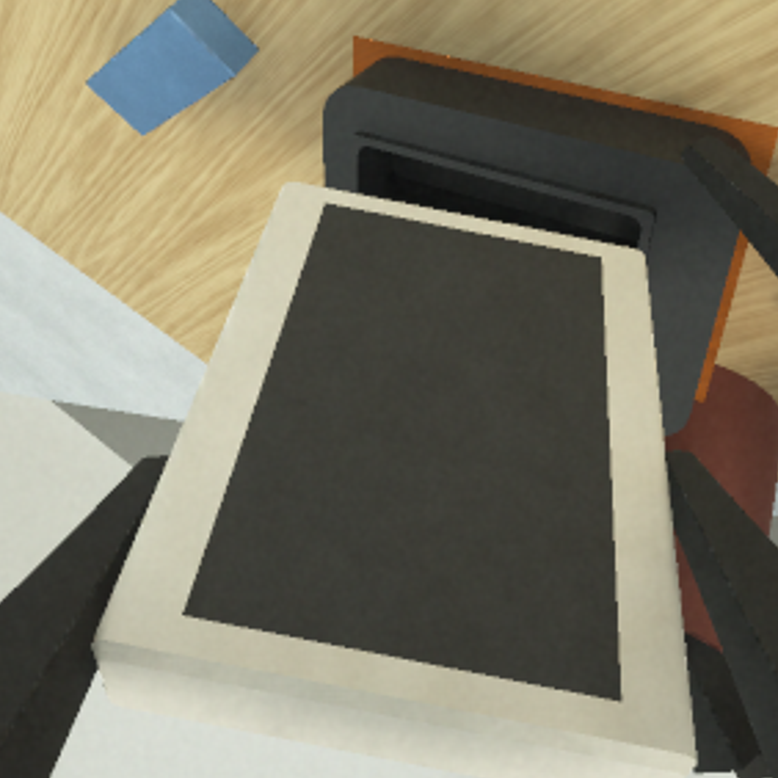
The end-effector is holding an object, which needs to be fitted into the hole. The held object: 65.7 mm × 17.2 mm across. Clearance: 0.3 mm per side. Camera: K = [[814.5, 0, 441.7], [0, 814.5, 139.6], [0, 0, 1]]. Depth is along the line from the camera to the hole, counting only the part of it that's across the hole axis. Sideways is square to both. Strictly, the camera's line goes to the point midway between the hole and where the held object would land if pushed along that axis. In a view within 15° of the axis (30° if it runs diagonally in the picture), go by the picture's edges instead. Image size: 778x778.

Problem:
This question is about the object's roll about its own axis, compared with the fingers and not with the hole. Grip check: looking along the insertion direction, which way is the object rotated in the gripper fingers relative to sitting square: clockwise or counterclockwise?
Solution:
Clockwise
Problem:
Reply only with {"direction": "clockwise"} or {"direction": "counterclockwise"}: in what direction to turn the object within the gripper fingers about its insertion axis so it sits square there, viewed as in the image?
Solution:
{"direction": "counterclockwise"}
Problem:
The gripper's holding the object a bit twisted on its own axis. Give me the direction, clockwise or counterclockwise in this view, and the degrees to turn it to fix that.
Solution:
Counterclockwise, 9°
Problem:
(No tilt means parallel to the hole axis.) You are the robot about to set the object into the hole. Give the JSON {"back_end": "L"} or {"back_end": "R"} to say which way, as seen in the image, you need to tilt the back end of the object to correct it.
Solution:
{"back_end": "L"}
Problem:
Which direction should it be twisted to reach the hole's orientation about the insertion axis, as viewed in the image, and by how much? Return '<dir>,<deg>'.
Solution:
counterclockwise,9
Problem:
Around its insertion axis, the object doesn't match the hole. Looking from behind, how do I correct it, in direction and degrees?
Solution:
Counter-clockwise by 9°
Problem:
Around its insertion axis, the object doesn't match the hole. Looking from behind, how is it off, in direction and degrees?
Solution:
Clockwise by 9°
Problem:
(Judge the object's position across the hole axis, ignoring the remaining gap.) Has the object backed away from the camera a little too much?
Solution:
No
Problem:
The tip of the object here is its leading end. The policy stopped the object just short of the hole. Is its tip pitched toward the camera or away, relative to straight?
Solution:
Its tip is pitched toward the camera.
